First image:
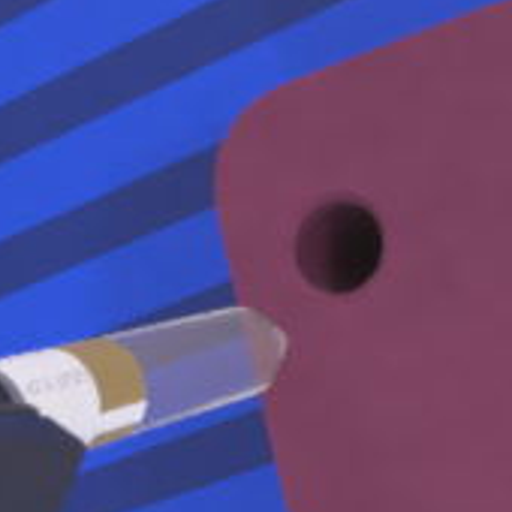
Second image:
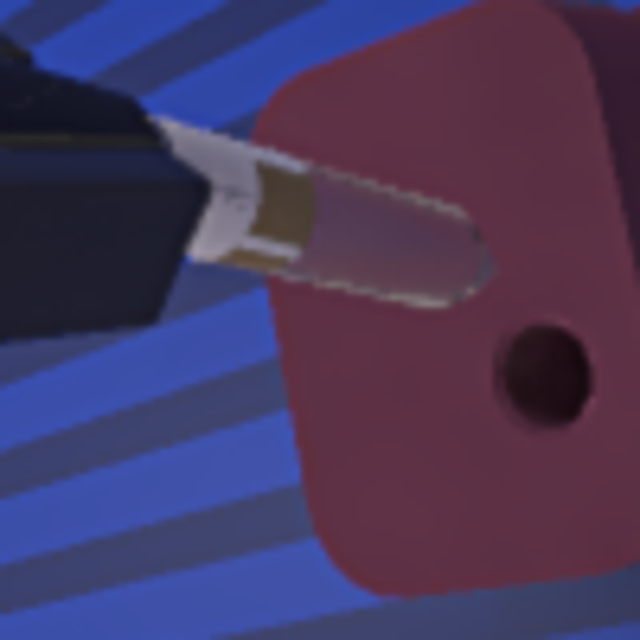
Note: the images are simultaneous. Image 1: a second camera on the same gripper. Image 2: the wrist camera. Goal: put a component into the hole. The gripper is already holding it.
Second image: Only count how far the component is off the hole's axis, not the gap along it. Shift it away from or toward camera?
Away

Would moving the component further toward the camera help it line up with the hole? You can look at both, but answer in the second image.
No

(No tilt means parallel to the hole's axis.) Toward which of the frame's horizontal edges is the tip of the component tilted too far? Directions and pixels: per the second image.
Toward the bottom edge

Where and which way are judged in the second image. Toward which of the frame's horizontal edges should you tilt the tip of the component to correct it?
Toward the top edge

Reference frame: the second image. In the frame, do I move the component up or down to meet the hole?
down

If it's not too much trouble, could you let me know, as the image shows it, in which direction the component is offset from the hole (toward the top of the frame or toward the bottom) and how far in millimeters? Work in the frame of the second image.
Toward the top of the frame, 10.2 mm

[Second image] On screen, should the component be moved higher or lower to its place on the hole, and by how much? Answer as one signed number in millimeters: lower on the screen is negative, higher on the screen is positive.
-10.2 mm

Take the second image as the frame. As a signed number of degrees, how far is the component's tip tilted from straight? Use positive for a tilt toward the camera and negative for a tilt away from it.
-7°

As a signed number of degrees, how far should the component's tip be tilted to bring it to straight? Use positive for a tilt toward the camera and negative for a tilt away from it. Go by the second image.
+7°
